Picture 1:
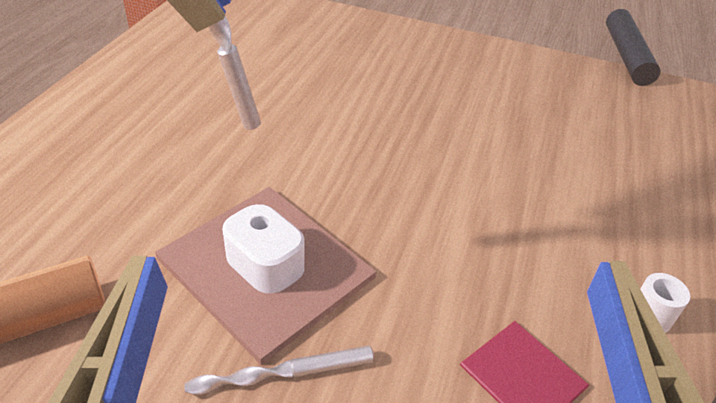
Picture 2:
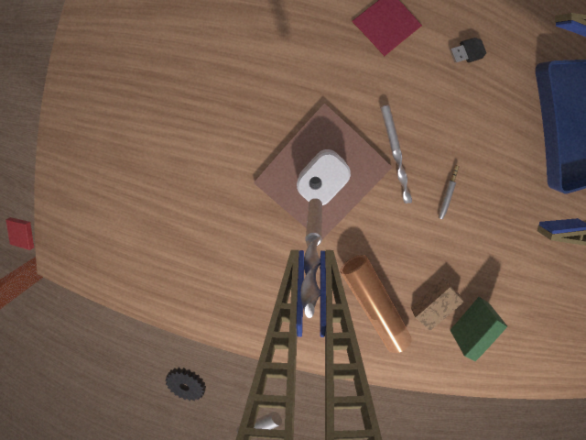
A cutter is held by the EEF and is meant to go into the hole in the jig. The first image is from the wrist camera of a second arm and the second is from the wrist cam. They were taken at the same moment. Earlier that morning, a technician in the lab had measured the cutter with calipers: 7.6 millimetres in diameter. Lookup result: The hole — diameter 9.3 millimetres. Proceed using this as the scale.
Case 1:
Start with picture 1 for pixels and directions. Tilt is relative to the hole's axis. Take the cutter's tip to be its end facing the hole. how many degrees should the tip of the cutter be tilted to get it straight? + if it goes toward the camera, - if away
-4°

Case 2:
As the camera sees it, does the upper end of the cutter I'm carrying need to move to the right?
Yes

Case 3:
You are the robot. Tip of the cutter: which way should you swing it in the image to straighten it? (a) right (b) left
b

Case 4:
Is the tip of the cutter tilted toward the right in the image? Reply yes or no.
yes
